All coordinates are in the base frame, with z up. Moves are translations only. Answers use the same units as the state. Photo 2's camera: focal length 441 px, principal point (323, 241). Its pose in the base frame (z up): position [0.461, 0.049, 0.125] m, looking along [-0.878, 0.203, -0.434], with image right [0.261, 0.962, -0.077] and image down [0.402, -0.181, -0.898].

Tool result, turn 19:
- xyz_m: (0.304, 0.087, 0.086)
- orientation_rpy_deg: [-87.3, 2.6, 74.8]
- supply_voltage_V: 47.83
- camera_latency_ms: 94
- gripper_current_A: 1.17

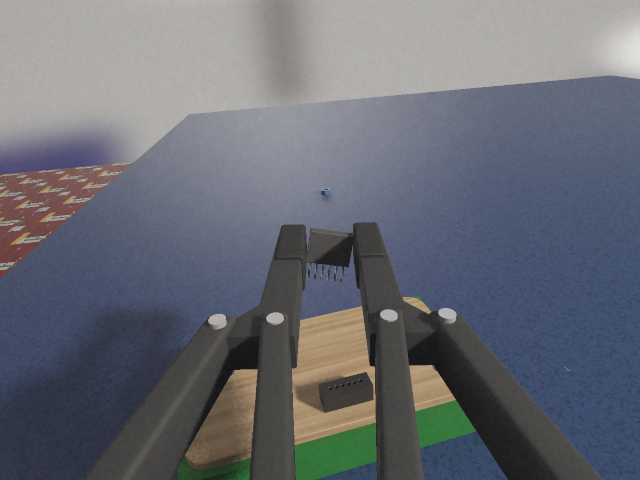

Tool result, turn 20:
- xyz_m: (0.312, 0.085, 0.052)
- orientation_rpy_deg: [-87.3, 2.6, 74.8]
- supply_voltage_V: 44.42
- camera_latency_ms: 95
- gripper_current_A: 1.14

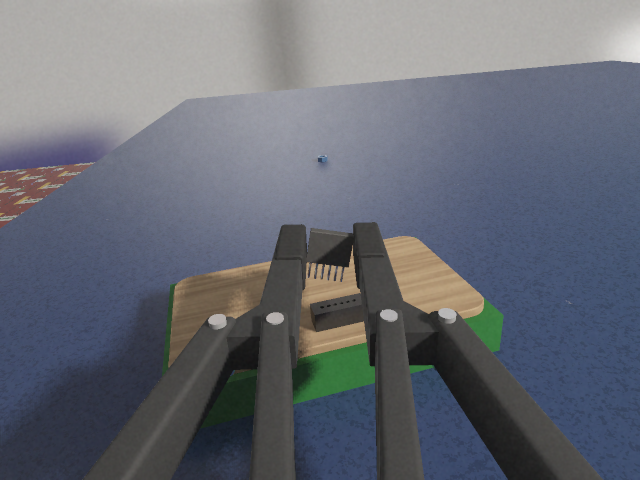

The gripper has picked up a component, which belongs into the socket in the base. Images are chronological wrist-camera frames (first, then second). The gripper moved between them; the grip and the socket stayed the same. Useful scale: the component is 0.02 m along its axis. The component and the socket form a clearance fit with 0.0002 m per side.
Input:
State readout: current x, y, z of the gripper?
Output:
(0.312, 0.085, 0.052)

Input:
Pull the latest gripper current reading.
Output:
1.14 A
